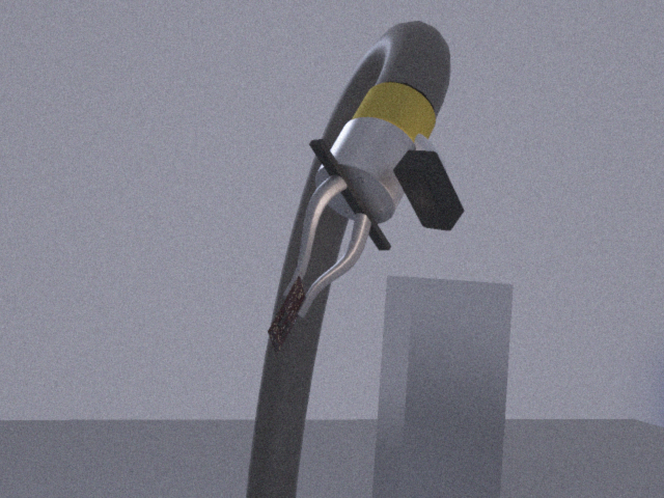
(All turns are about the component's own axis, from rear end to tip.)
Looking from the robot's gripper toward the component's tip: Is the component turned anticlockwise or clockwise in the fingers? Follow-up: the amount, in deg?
24° anticlockwise

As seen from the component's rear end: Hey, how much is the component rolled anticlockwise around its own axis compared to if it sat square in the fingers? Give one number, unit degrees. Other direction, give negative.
24

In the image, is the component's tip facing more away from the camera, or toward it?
toward
